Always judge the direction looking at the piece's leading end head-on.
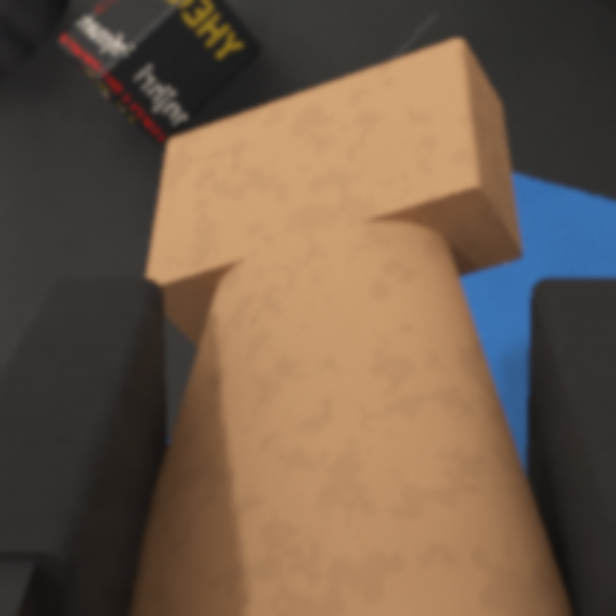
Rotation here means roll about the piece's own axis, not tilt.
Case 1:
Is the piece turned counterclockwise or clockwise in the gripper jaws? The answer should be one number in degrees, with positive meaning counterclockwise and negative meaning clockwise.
-26.2
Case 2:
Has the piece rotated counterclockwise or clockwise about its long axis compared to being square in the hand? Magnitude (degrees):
clockwise, 26.2°
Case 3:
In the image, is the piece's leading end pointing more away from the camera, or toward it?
away
